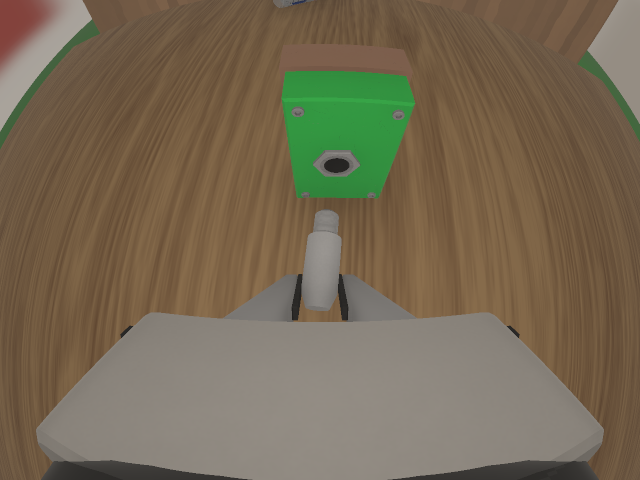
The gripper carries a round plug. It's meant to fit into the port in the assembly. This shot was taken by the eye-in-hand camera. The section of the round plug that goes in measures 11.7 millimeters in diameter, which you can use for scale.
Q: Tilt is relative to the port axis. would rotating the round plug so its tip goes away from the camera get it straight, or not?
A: no
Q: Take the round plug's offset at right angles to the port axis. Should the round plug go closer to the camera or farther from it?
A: Closer
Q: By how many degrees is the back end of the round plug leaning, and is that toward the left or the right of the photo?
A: 5°, toward the left.
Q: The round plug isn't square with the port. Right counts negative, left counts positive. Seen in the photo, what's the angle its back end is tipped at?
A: 5°
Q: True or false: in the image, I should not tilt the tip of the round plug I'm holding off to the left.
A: False
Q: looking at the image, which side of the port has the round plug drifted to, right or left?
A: left
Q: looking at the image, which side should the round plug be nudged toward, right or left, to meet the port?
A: right
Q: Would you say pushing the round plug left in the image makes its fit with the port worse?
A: Yes
